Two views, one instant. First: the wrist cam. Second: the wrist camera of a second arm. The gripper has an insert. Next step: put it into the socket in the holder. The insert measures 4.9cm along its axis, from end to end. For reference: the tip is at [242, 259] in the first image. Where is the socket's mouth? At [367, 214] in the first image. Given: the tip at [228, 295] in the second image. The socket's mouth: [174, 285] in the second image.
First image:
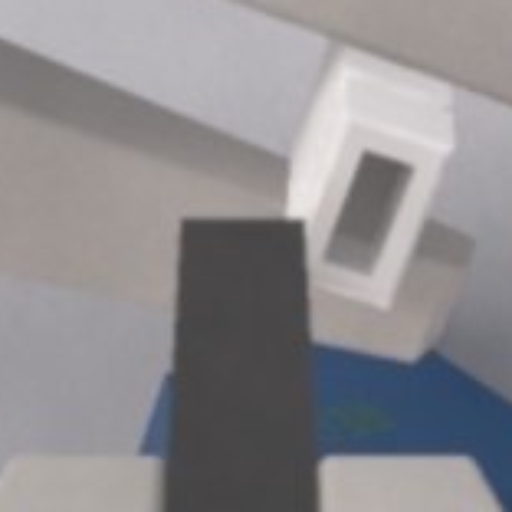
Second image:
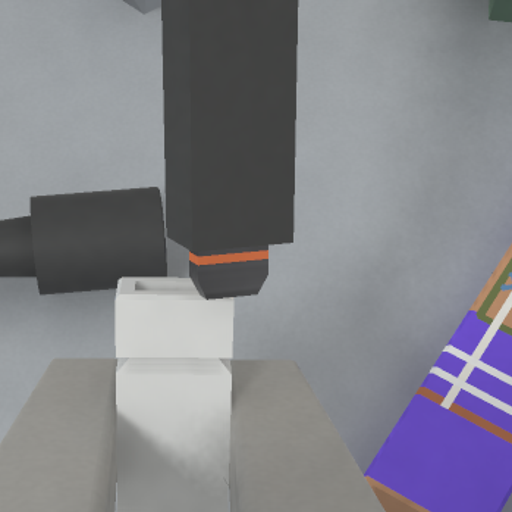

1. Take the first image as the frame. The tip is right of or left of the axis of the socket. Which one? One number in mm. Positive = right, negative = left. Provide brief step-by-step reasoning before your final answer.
Tip at [242, 259], socket at [367, 214]
Gap along the axis ≈ 0.9 mm
Pushed straight in, it lands at [243, 253]
Its miss has a component of 122.6 px left
Scale that way ≈ 16.99 px/mm
Offset = 122.6 / 16.99 = 7.2 mm
Final answer: -7.2
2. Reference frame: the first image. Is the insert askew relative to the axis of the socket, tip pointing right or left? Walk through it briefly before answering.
Tip at [242, 259]
30 mm back along its center line: [242, 501]
If it were straight, that would be at [218, 509]
The difference has a component of 24.0 px right
At about 20.47 px/mm, that's 24.0 / 20.47 = 1.2 mm
Its rear end leans asin(1.2 / 30) = 2° that way, so its tip points left
Final answer: Left
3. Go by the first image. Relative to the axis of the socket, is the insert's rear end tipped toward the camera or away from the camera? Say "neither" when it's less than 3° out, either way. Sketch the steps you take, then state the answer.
Tip at [242, 259]
30 mm back along its center line: [242, 501]
If it were straight, that would be at [218, 509]
The difference has a component of 8.9 px toward the camera
At about 17.88 px/mm, that's 8.9 / 17.88 = 0.5 mm
Its rear end leans asin(0.5 / 30) = 1° that way, so its tip points away from the camera
Final answer: neither
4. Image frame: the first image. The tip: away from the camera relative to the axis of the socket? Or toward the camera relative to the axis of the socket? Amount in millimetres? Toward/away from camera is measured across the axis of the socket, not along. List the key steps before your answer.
The first image: tip at [242, 259], socket at [367, 214]
The second image: tip at [228, 295], socket at [174, 285]
Let g be the gap along the axis, d the offset away from the first image's camera, and s the offset to the right in the first image
s ≈ -7.2 mm
In the first image it looks 2.6 mm out along the axis: 0.39 g + 0.92 d + 0.06 s = 2.6
In the second image it looks -0.8 mm out along the axis: 0.96 g + 0.08 d + 0.26 s = -0.8
Solving: g = 0.9 mm, d = 2.9 mm
Final answer: Away, 2.9 mm
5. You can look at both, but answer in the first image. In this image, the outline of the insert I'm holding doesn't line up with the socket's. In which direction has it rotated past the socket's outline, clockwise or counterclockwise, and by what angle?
Counterclockwise, 19°.
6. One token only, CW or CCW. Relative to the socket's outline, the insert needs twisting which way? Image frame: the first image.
CW
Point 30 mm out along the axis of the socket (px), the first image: [368, 456]
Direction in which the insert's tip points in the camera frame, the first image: [-0.01, -0.52, 0.85]
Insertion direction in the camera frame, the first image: [0.03, -0.54, 0.84]
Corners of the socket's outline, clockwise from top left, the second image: [135, 281], [213, 281], [214, 291], [134, 290]
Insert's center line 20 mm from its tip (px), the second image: [228, 56]
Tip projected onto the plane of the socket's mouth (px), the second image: [228, 305]
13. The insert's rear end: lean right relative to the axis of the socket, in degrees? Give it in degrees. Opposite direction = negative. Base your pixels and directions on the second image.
-2
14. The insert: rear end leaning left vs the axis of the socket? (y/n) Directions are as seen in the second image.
Yes
